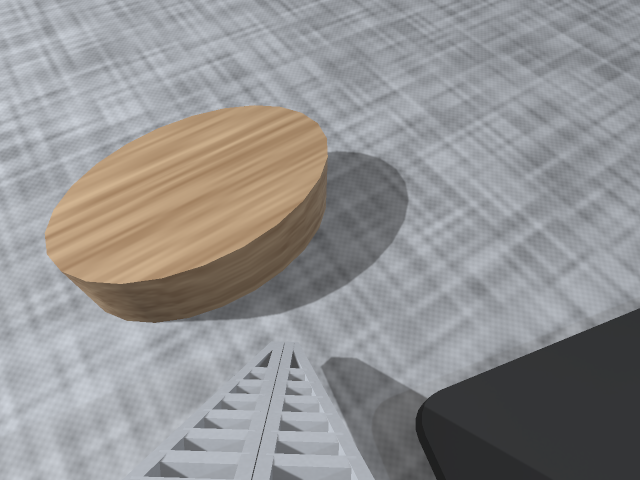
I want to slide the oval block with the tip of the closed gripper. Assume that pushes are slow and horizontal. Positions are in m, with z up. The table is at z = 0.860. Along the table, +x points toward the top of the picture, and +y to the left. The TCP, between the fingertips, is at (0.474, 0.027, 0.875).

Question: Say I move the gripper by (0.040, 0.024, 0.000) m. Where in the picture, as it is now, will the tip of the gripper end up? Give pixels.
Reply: (220, 232)

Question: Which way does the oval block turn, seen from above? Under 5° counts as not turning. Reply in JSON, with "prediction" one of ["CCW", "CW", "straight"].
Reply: {"prediction": "straight"}

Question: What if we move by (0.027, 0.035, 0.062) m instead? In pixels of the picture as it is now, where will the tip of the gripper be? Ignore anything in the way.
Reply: (97, 120)

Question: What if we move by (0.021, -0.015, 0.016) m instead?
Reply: (337, 257)

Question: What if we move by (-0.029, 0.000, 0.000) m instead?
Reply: (279, 460)

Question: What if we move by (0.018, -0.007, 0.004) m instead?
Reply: (310, 286)

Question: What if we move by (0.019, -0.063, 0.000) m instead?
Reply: (486, 290)
